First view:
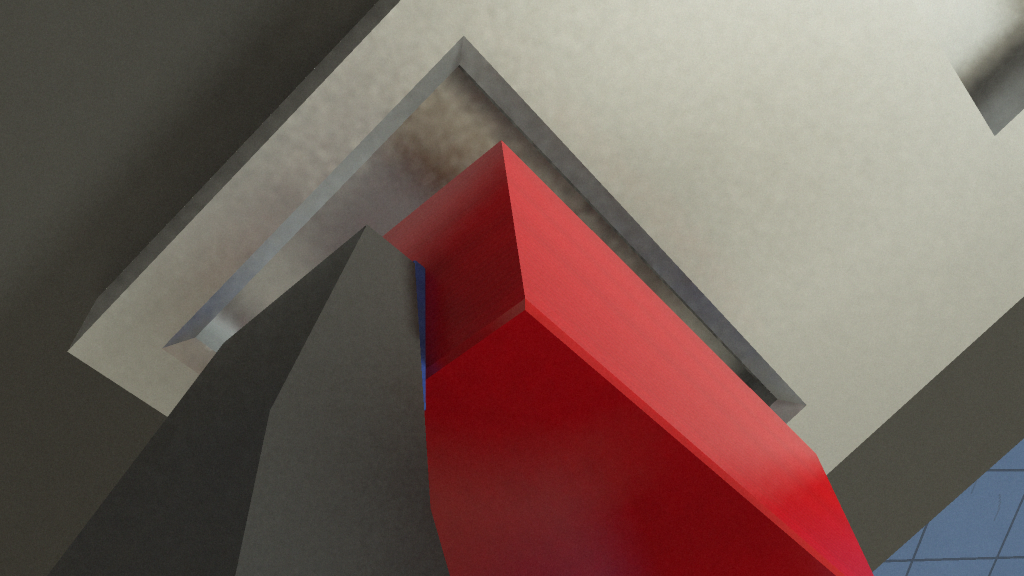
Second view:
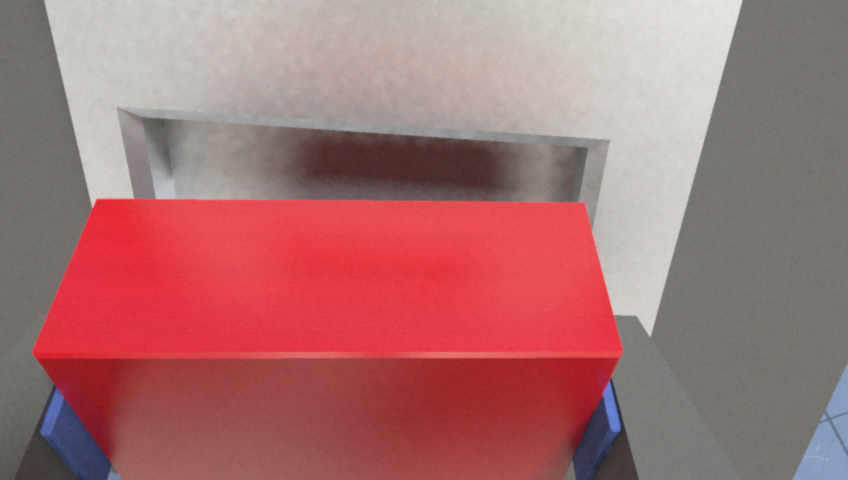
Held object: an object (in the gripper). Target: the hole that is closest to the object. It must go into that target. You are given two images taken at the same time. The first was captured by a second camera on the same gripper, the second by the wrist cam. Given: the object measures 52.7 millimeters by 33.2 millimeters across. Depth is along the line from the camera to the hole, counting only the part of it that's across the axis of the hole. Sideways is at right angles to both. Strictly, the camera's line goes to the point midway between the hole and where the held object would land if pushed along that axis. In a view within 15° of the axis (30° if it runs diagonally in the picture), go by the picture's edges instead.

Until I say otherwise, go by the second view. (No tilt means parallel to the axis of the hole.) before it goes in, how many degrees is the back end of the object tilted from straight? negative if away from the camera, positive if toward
-16°

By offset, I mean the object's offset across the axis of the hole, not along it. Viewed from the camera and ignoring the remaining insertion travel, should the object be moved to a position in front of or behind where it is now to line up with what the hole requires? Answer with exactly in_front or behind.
behind

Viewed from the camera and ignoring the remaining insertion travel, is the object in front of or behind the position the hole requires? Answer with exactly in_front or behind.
in_front

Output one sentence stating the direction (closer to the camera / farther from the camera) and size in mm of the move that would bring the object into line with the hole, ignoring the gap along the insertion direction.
Move it 0.9 mm farther from the camera.

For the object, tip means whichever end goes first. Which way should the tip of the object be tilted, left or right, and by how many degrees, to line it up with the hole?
Right, 10 degrees

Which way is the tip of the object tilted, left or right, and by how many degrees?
Left, 10 degrees

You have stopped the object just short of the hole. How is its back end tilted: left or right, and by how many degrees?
Right, 10°
